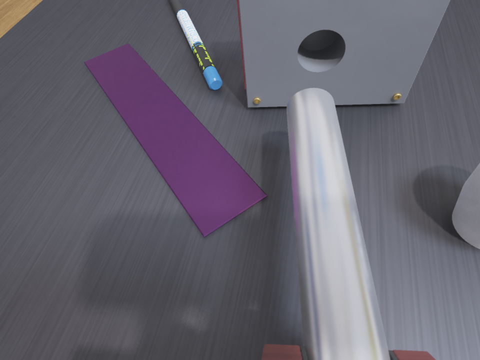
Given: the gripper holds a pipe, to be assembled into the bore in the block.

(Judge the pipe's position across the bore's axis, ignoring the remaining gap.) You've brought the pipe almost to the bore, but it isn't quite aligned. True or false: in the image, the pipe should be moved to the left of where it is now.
False
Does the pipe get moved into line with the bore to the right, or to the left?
right
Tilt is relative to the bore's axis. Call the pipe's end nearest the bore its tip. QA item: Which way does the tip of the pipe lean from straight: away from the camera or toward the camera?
The tip leans 3° away from the camera.
